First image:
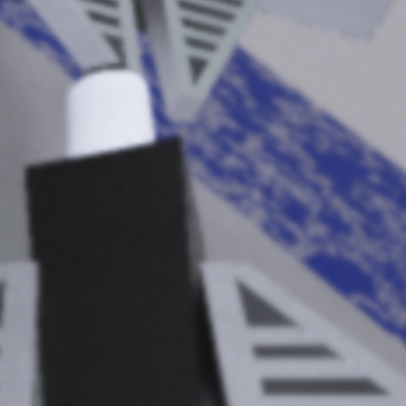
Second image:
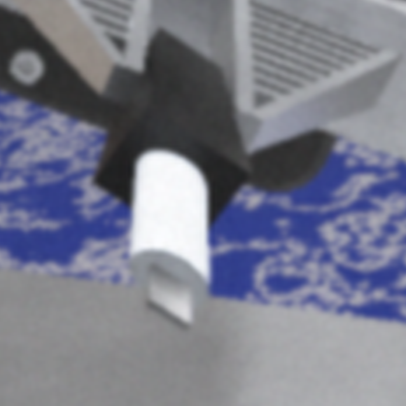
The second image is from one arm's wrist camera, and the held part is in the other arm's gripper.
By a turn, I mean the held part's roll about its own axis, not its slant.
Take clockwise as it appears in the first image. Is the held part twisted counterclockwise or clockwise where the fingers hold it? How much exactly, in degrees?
12° counterclockwise

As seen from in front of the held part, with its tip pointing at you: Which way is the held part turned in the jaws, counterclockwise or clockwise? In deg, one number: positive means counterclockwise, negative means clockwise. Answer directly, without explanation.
-12

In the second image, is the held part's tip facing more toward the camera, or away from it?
Toward
